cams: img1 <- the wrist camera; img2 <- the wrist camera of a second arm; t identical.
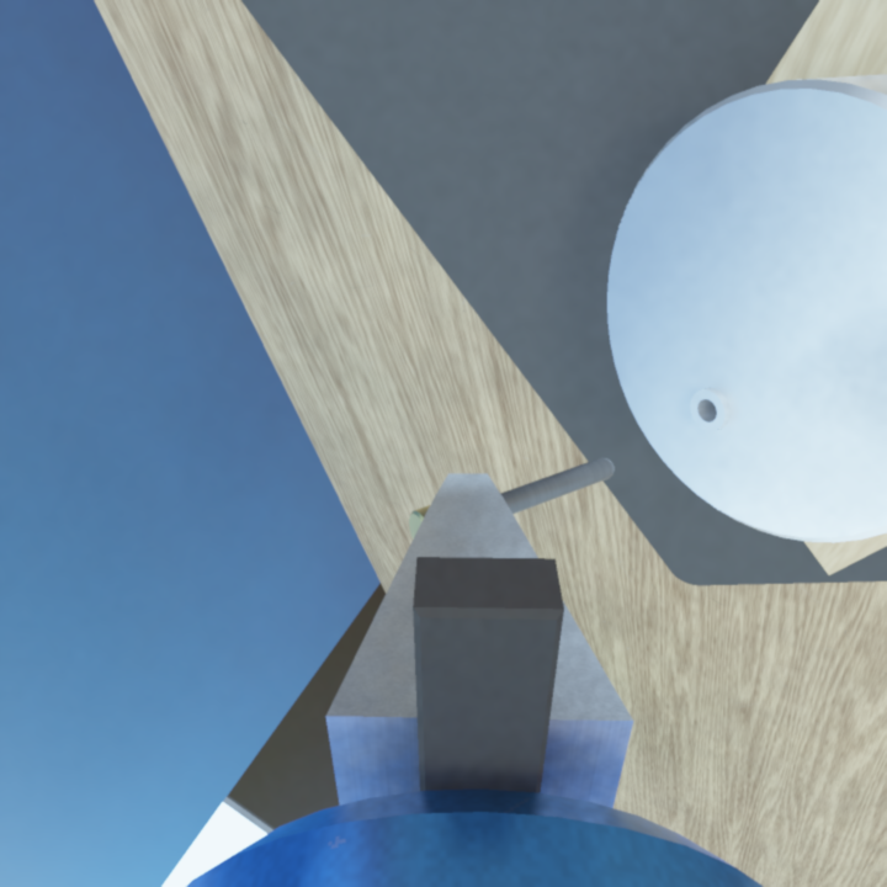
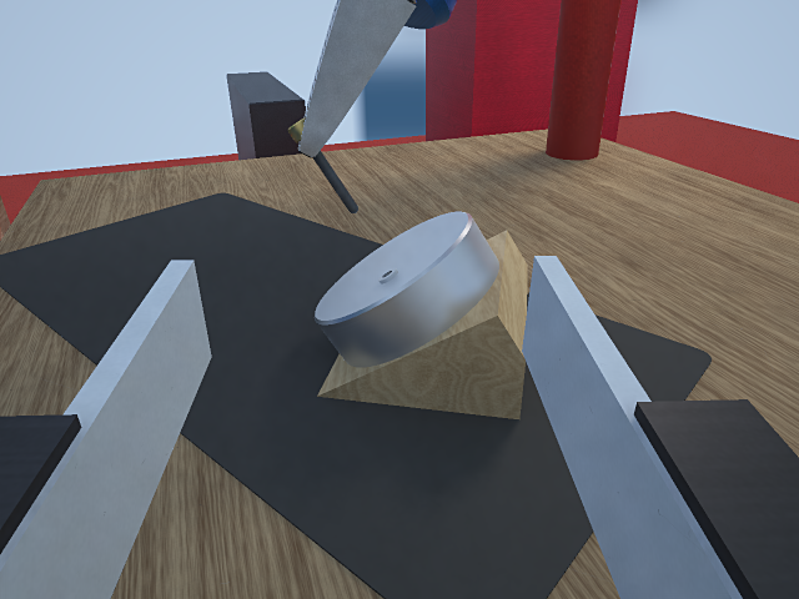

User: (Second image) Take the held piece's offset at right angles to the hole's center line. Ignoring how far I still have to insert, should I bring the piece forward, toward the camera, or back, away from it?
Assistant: I should bring it back.

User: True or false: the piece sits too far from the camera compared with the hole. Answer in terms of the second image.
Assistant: False

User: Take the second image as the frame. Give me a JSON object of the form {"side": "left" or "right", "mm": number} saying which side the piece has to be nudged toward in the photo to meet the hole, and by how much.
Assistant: {"side": "left", "mm": 4.2}

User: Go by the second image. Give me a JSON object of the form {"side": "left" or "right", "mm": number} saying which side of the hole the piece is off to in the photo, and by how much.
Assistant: {"side": "right", "mm": 4.2}
